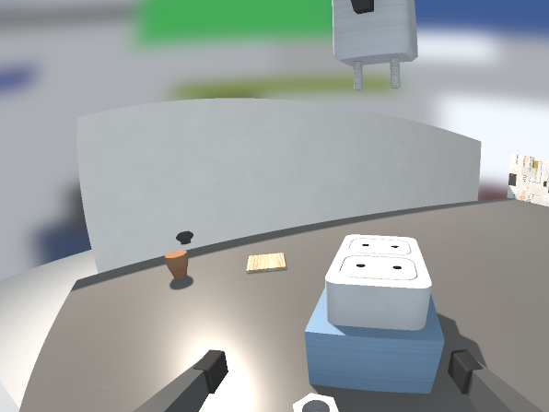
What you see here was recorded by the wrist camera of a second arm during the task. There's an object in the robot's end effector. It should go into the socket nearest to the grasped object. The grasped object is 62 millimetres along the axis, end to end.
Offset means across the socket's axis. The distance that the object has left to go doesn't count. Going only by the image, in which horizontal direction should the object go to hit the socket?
Rightward
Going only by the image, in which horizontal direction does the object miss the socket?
Leftward
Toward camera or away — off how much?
3 mm away from the camera.
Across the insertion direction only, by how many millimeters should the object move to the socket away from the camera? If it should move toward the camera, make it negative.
-3 mm
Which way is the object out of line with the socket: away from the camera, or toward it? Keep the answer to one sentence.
It is out of line away from the camera.
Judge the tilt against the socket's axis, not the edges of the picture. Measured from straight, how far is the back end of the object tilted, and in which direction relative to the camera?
4°, toward the camera
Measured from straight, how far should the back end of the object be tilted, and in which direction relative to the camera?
4°, away from the camera
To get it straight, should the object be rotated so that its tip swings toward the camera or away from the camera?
Toward the camera
